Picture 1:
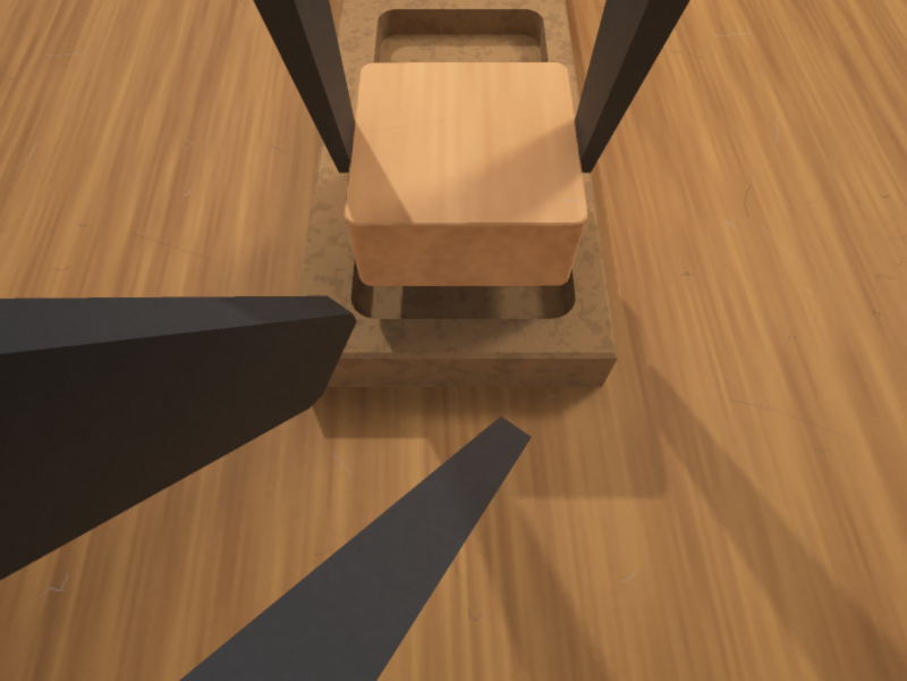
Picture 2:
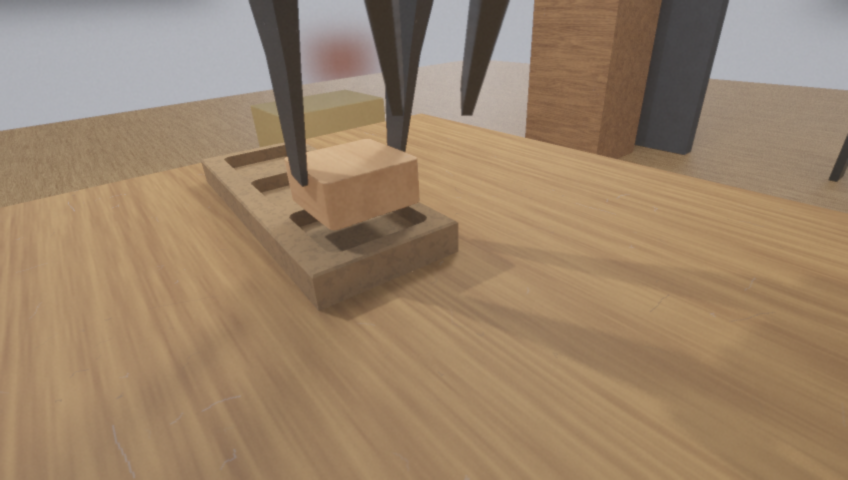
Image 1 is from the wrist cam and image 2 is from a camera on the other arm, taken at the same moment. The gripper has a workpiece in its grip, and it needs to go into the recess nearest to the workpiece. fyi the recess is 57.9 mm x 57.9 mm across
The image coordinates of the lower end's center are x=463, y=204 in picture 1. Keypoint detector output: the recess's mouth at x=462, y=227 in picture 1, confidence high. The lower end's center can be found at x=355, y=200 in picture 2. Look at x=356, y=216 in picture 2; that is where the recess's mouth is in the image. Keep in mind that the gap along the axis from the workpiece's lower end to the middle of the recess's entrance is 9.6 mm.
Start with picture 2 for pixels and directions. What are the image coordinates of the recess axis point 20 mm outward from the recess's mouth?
x=352, y=181
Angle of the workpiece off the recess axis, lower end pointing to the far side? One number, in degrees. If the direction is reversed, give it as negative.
0
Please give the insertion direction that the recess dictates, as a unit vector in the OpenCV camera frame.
[0.04, 0.88, 0.48]
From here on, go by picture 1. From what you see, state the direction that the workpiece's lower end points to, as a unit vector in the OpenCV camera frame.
[0.00, 0.47, 0.88]
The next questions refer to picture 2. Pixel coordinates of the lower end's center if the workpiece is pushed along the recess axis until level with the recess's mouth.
x=357, y=216
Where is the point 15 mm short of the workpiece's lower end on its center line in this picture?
x=351, y=173
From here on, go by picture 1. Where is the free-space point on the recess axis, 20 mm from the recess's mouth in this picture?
x=463, y=175
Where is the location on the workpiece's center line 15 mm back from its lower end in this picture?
x=464, y=162
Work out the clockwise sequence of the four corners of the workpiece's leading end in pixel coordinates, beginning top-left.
x=372, y=135, x=553, y=134, x=570, y=286, x=358, y=286
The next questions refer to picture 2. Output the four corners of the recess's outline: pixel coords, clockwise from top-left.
x=285, y=214, x=375, y=188, x=432, y=218, x=331, y=255
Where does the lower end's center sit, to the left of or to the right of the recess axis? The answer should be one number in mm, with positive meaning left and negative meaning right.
-0.2
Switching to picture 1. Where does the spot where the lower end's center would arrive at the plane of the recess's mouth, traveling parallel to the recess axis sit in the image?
x=463, y=228
